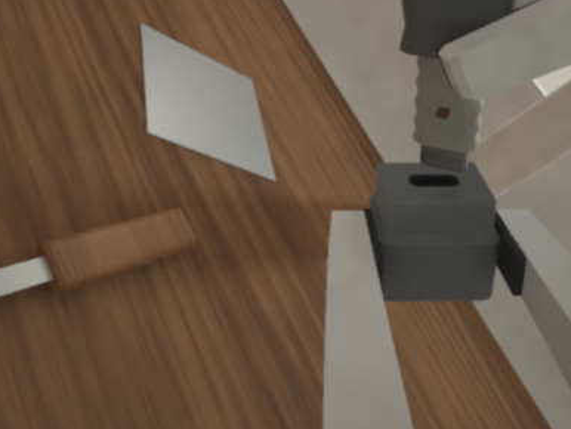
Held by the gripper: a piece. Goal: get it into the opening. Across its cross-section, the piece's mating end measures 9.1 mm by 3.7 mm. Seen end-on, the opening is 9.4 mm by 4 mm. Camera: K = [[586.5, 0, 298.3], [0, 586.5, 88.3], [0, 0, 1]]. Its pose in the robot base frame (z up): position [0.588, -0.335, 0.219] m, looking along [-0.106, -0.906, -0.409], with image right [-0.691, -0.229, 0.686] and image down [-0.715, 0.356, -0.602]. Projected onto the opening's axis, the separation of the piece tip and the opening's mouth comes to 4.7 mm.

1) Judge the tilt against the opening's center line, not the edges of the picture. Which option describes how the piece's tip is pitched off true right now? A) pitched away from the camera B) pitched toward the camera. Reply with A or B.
A
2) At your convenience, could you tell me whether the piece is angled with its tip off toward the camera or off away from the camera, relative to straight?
Away
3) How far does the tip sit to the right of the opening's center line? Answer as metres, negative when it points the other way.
0.0016
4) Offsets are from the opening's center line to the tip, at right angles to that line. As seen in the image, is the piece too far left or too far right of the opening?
Too far right
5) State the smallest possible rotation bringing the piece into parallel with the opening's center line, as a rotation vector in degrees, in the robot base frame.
[4, 0, -4]
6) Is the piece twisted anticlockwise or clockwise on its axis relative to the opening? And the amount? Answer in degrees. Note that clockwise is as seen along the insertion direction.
25° clockwise
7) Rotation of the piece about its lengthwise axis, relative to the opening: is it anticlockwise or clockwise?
Clockwise
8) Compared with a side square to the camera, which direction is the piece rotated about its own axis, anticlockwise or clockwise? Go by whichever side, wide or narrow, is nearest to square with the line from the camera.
Clockwise
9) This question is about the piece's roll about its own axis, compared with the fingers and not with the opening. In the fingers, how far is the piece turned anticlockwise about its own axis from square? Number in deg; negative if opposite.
-28
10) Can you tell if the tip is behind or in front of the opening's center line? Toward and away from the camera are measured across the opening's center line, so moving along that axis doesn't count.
In front
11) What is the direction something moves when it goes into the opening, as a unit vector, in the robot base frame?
[-0.71, 0.00, -0.70]
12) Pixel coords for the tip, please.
x=443, y=163
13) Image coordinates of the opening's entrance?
x=433, y=180
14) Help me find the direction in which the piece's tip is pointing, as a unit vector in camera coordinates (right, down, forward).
[0.04, 0.89, 0.45]
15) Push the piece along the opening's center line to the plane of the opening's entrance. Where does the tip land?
x=441, y=184
